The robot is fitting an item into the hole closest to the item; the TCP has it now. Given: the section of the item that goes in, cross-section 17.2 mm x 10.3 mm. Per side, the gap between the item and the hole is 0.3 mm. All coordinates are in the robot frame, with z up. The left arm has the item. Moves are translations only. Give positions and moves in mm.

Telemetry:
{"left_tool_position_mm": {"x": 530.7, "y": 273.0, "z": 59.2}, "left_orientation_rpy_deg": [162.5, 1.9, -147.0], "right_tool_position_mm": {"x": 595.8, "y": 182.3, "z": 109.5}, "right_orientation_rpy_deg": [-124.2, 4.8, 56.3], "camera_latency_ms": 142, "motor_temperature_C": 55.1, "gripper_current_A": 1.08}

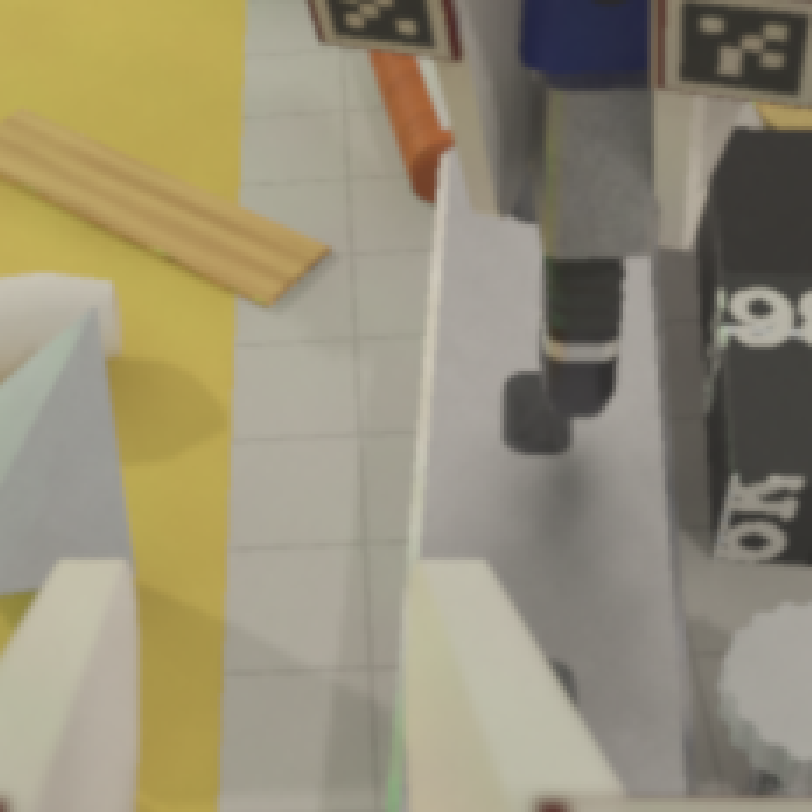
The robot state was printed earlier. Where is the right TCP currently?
{"x": 595.8, "y": 182.3, "z": 109.5}

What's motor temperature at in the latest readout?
55.1 C

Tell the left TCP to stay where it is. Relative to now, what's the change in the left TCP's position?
{"x": 0.0, "y": 0.0, "z": 0.0}

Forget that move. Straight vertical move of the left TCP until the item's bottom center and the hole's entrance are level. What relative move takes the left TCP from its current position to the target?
{"x": 0.0, "y": 0.0, "z": -9.5}
